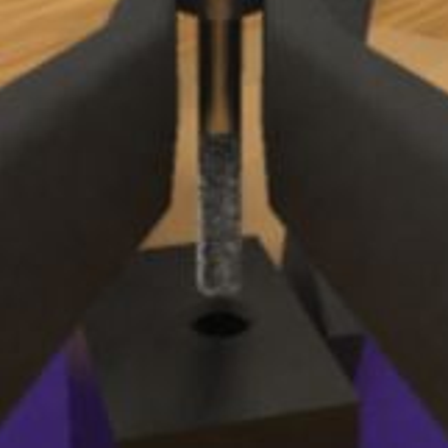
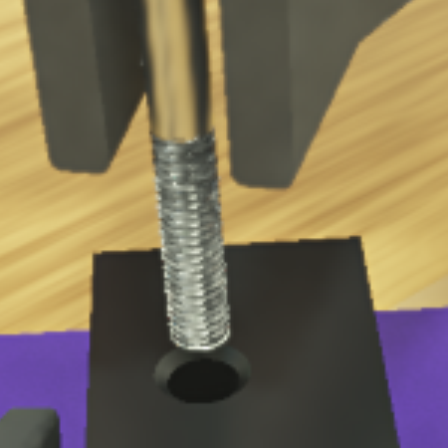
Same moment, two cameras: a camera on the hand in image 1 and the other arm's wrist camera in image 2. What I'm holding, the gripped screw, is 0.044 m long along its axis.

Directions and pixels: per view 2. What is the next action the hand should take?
It's lined up and straight, so push it straight in.
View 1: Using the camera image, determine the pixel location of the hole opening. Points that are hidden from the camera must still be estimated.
[220, 318]
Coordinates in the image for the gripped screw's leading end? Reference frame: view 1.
[219, 286]
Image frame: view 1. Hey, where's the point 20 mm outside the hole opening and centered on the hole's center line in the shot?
[220, 183]
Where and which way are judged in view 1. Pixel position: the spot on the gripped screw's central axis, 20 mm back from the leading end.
[219, 149]
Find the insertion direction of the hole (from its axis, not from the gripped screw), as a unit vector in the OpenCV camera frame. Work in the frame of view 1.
[0.00, 0.95, 0.32]
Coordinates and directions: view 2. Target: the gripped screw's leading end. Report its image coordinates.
[200, 334]
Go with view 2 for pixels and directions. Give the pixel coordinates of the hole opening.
[202, 372]
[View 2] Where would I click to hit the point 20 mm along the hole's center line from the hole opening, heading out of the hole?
[187, 203]
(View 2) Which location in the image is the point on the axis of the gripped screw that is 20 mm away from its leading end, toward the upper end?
[185, 157]
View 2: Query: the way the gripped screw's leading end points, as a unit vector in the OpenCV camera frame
[0.01, 0.72, 0.69]
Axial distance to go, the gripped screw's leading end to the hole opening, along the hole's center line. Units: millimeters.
5 mm
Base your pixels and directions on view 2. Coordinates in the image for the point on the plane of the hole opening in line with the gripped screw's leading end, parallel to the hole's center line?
[203, 372]
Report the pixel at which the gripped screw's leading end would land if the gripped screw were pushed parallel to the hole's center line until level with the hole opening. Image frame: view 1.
[219, 318]
